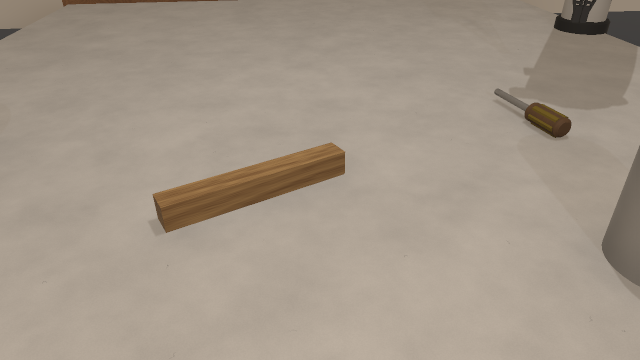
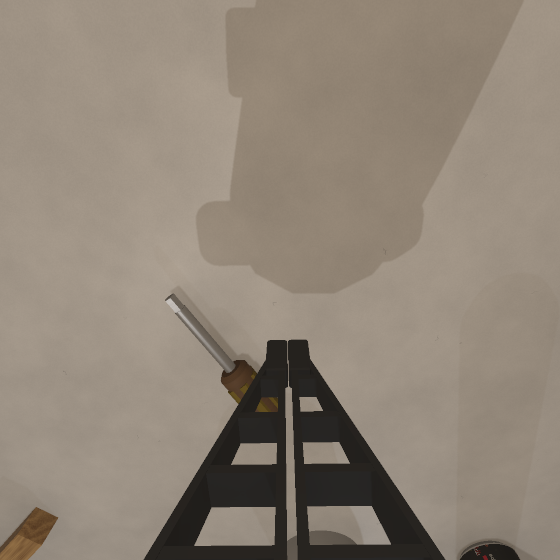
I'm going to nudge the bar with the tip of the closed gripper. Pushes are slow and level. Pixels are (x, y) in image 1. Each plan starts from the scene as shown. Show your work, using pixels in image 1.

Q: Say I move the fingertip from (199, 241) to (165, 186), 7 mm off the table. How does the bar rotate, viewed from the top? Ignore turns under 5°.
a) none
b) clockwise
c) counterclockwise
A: Center of mass: (257, 183)
Looking along the push, its line passes 64 mm left of the center of mass.
Pushing on the left turns it clockwise.
Answer: b

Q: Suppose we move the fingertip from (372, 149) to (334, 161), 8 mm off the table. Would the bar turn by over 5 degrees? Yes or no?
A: Center of mass: (257, 183)
The line of the push goes through the center of mass.
That leaves almost no lever to turn it.
Answer: No

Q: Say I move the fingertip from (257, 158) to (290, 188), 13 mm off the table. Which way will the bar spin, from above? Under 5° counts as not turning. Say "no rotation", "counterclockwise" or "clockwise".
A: Center of mass: (257, 183)
Looking along the push, its line passes 17 mm left of the center of mass.
Pushing on the left turns it clockwise.
Answer: clockwise

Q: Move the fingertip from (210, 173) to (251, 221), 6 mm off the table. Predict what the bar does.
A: Center of mass: (257, 183)
Looking along the push, its line passes 24 mm right of the center of mass.
Pushing on the right turns it counterclockwise.
Answer: It slides, and turns counterclockwise by about 40° (seen from above).

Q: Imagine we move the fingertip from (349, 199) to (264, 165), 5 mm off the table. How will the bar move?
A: Center of mass: (257, 183)
Looking along the push, its line passes 32 mm right of the center of mass.
Pushing on the right turns it counterclockwise.
Answer: It slides, and turns counterclockwise by about 35° (seen from above).

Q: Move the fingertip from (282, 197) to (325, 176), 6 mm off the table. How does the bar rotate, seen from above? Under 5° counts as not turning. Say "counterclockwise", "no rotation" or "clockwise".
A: Center of mass: (257, 183)
Looking along the push, its line passes 24 mm right of the center of mass.
The fingertip meets that side 79° from head-on, so it slides along it, and the force ends up near the center of mass.
Answer: no rotation
